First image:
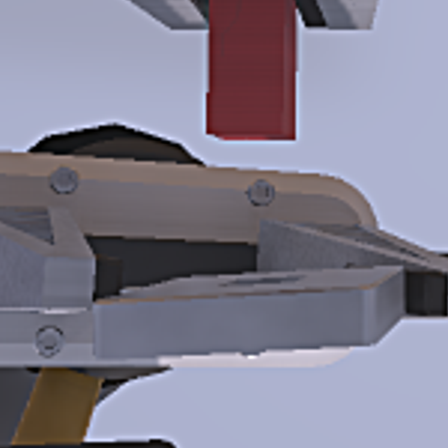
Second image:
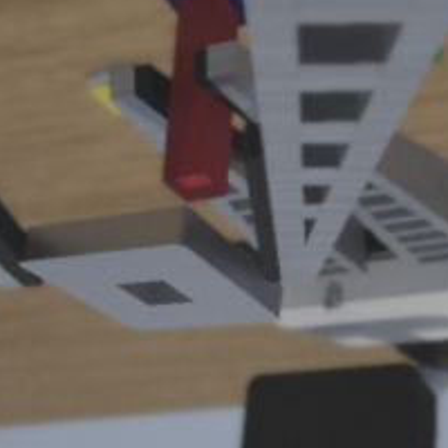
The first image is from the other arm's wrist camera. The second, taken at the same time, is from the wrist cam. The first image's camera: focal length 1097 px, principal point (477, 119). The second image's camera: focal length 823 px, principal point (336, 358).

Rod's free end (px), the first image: (252, 136)
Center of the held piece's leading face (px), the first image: (264, 281)
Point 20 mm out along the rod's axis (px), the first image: (247, 369)
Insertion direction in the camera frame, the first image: [0.00, -1.00, 0.10]
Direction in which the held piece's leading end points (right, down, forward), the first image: [-0.06, -1.00, 0.06]
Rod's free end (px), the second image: (194, 188)
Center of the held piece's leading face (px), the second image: (161, 257)
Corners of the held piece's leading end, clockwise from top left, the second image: (22, 225), (188, 202), (286, 286), (141, 299)
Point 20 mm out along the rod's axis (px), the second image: (183, 327)
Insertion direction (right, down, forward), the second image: [0.02, -0.96, 0.29]
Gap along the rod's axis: 12.8 mm
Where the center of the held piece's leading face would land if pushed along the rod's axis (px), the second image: (169, 166)
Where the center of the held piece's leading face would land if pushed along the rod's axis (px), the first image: (266, 142)
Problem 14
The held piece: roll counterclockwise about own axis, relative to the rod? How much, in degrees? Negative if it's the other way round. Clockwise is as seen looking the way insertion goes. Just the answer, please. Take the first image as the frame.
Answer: +3
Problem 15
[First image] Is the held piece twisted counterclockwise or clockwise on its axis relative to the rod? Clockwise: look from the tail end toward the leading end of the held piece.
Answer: Counterclockwise
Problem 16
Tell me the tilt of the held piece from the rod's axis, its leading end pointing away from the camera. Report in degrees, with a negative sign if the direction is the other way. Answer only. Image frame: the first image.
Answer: -1
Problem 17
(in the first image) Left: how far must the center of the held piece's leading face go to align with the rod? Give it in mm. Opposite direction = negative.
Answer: +1.3
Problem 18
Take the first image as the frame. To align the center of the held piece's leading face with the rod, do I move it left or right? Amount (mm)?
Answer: Left, 1.3 mm
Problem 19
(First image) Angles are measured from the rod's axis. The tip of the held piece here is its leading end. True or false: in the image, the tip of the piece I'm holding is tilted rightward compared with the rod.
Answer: False
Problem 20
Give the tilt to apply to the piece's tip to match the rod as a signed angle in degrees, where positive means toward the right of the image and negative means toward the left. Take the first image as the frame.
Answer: +4°
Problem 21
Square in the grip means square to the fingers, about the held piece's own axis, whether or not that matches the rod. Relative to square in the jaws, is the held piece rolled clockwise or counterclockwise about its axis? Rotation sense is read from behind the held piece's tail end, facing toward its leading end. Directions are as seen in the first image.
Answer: Counterclockwise
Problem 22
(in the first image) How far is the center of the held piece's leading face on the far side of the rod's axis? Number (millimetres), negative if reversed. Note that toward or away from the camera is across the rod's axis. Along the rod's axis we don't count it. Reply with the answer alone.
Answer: +6.1
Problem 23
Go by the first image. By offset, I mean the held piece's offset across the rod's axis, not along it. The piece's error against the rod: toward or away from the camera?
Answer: Away
